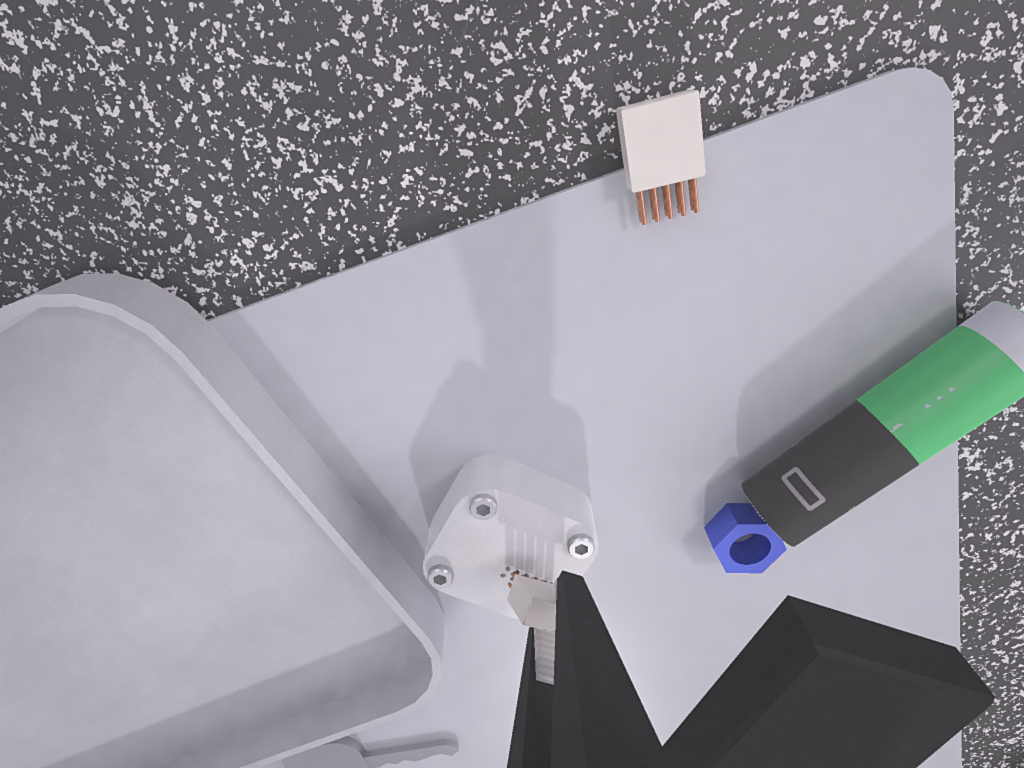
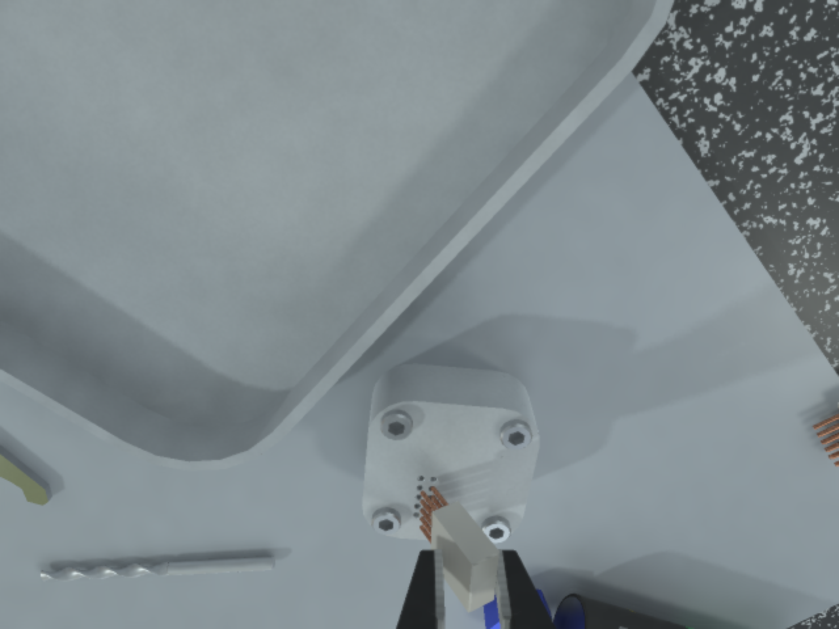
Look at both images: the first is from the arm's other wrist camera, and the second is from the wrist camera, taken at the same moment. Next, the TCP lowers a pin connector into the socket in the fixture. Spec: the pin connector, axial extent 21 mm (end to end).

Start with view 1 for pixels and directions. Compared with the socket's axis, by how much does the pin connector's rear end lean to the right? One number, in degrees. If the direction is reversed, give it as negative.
14

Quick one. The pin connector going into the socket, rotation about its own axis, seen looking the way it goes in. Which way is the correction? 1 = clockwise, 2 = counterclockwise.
1

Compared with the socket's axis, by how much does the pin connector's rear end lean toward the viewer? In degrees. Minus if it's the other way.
26

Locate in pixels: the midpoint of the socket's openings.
(523, 579)

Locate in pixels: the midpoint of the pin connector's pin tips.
(530, 583)

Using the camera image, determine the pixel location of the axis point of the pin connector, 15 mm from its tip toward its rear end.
(548, 606)

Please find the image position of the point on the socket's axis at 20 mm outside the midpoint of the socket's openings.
(525, 649)

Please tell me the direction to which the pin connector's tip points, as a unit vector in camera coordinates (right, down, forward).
[-0.23, 0.00, 0.97]

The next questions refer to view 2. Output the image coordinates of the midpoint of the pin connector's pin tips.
(426, 507)

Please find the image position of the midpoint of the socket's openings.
(424, 497)

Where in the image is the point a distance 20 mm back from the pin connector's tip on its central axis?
(480, 577)

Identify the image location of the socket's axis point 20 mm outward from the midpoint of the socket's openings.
(425, 573)

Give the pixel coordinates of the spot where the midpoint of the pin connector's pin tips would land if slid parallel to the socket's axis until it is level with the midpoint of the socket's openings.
(426, 503)

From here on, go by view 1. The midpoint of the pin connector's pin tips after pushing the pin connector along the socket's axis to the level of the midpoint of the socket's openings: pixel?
(530, 579)

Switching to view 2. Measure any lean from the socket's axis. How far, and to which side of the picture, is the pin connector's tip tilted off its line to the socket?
30° to the left

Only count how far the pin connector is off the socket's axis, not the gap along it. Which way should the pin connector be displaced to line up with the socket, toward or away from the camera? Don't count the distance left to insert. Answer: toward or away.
toward

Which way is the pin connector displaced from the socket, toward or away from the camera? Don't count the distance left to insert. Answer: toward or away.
away
